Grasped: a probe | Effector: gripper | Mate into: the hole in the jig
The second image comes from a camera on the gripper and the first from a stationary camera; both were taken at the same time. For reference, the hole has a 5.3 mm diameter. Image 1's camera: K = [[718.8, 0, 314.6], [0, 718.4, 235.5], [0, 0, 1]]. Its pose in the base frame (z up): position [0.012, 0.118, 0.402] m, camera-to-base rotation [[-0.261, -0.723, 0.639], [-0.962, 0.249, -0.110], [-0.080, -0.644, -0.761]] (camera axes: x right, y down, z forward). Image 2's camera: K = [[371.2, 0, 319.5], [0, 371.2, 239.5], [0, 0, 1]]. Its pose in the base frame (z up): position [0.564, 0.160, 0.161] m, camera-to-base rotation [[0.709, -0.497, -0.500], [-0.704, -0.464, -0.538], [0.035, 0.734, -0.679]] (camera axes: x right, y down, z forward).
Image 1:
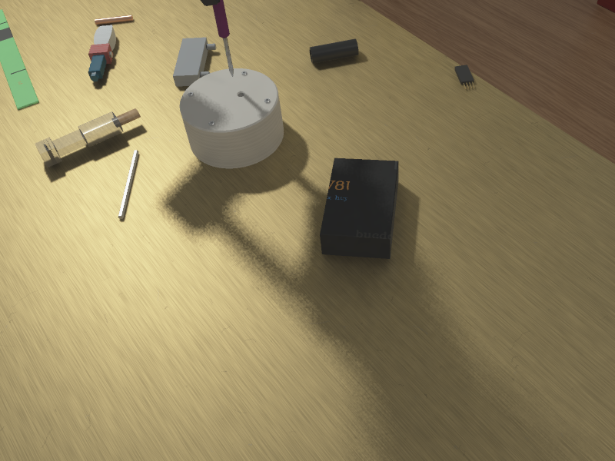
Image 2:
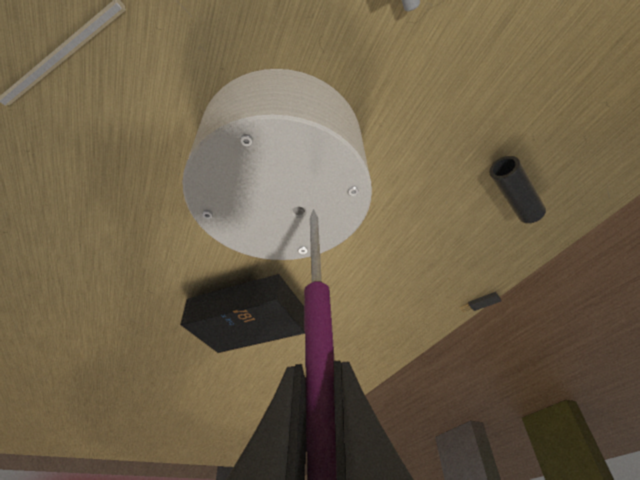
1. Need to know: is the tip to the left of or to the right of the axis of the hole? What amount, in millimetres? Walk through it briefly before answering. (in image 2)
Tip at [313, 209], hole at [298, 212]
Gap along the axis ≈ 9.6 mm
Pushed straight in, it lands at [313, 194]
Its miss has a component of 14.3 px right
Scale that way ≈ 2.3 px/mm
Offset = 14.3 / 2.3 = 6.2 mm
So: 6.2 mm right
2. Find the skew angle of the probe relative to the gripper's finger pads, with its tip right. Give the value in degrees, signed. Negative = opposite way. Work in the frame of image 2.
-1
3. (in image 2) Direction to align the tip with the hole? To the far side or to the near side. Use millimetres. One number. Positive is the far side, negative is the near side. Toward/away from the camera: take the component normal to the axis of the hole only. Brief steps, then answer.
Image 2: tip at [313, 209], hole at [298, 212]
Image 1: tip at [232, 76], hole at [240, 94]
Let g be the gap along the axis, d the offset away from image 2's camera, and s the offset to the right in image 2
s ≈ 6.2 mm
In image 2 it looks -1.3 mm out along the axis: 0.68 g + 0.73 d - 0.02 s = -1.3
In image 1 it looks 14.7 mm out along the axis: 0.79 g - 0.4 d + 0.46 s = 14.7
Solving: g = 9.6 mm, d = -10.6 mm
So: +10.6
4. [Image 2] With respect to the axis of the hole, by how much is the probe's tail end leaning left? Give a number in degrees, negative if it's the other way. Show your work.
Tip at [313, 209]
50 mm back along its center line: [318, 316]
If it were straight, that would be at [317, 316]
The difference has a component of 0.8 px right
At about 3.17 px/mm, that's 0.8 / 3.17 = 0.3 mm
Its tail end leans asin(0.3 / 50) = 0° that way
So: 0
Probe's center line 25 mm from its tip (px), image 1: [227, 50]
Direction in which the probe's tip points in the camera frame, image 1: [0.08, 0.65, 0.76]
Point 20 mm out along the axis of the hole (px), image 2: [298, 245]
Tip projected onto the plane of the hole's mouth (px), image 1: [234, 86]
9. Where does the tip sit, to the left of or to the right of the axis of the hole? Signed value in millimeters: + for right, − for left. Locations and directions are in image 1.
-3.7
